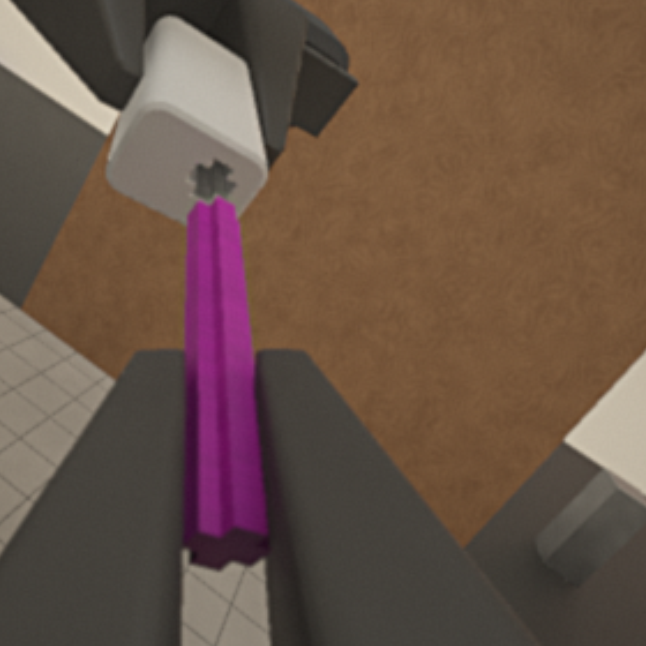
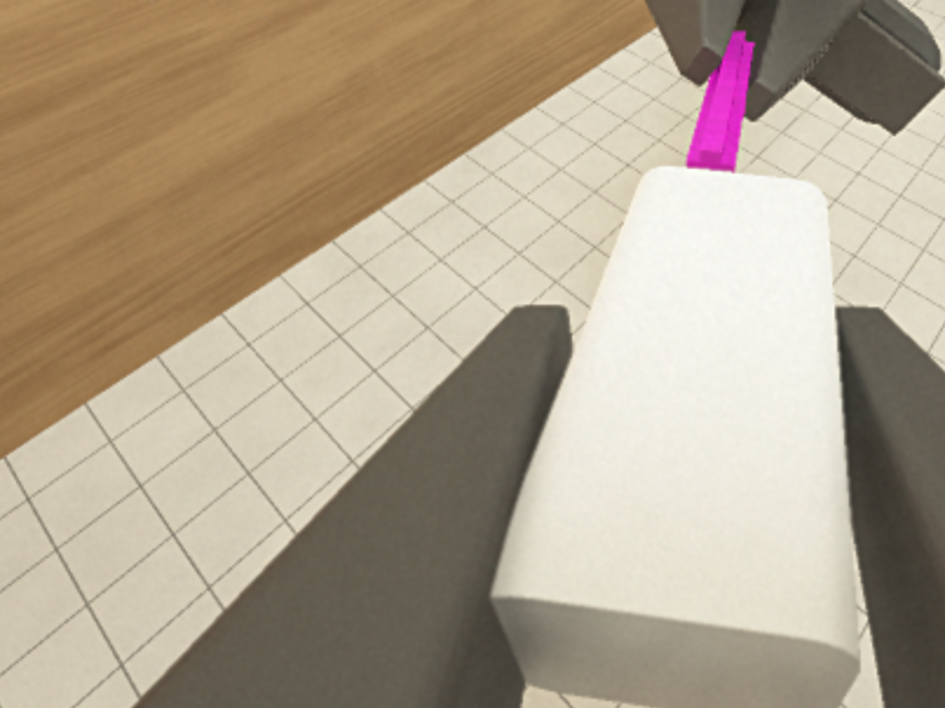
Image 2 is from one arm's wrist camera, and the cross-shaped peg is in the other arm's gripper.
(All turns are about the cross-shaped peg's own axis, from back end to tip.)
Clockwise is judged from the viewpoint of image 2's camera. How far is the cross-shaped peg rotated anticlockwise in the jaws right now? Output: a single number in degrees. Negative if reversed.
31
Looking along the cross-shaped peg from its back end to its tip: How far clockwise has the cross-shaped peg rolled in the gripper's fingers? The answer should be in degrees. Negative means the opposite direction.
31
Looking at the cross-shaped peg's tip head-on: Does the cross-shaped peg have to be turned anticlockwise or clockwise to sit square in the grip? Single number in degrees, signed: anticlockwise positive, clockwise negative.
-31
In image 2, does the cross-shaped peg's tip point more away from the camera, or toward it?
Toward
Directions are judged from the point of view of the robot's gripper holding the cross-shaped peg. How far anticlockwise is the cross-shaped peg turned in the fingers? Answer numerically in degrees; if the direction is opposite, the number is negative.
-31
